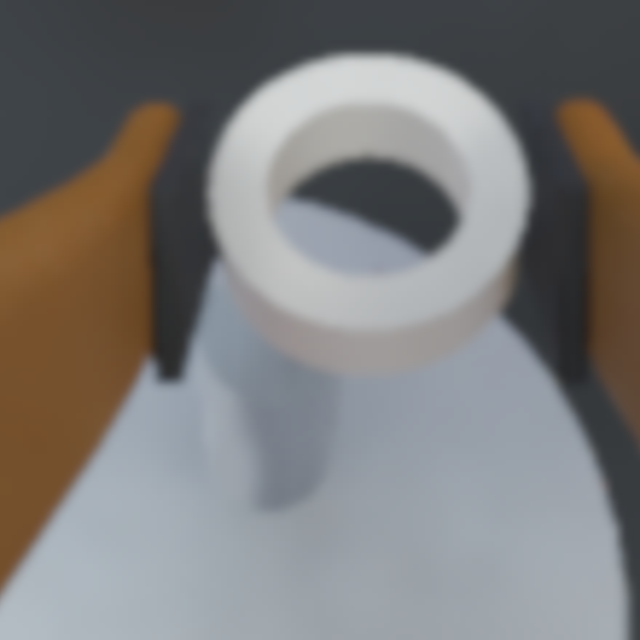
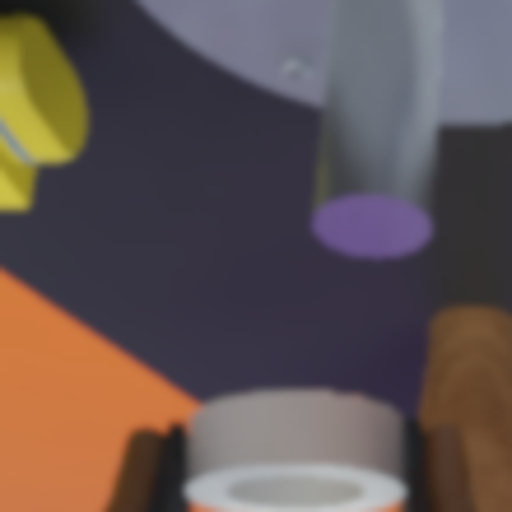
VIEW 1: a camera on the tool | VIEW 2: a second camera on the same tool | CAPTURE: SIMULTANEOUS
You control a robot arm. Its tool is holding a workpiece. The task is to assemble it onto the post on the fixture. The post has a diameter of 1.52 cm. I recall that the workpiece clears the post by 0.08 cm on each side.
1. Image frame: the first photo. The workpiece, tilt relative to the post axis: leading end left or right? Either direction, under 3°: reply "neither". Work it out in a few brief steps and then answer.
Leading end at [368, 238]
10 mm back along its center line: [367, 177]
If it were straight, that would be at [376, 188]
The difference has a component of 9.6 px left
At about 12.41 px/mm, that's 9.6 / 12.41 = 0.8 mm
Its rear end leans asin(0.8 / 10) = 5° that way, so its leading end points right
Final answer: right

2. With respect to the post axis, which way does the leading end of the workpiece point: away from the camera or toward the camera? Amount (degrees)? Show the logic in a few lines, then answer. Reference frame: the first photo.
Leading end at [368, 238]
10 mm back along its center line: [367, 177]
If it were straight, that would be at [376, 188]
The difference has a component of 11.1 px away from the camera
At about 11.25 px/mm, that's 11.1 / 11.25 = 1.0 mm
Its rear end leans asin(1.0 / 10) = 6° that way, so its leading end points toward the camera
Final answer: toward, 6°

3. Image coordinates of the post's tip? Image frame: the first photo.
[274, 330]

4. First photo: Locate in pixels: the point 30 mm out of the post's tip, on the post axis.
[281, 205]

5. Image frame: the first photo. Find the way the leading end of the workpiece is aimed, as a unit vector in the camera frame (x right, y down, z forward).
[0.04, 0.60, 0.80]

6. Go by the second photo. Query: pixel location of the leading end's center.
[295, 423]

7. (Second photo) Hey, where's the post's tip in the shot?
[372, 227]

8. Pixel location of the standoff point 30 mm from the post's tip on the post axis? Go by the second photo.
[358, 443]

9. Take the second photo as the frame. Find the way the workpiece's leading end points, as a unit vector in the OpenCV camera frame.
[0.00, -0.97, 0.26]

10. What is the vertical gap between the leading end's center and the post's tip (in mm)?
28.7 mm

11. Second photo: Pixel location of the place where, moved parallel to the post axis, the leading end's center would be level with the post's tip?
[313, 215]

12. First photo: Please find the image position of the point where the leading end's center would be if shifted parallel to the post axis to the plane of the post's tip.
[349, 353]

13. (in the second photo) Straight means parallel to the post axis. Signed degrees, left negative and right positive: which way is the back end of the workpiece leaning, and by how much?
+4°

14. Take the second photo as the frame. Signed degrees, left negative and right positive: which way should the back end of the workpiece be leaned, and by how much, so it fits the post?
-4°
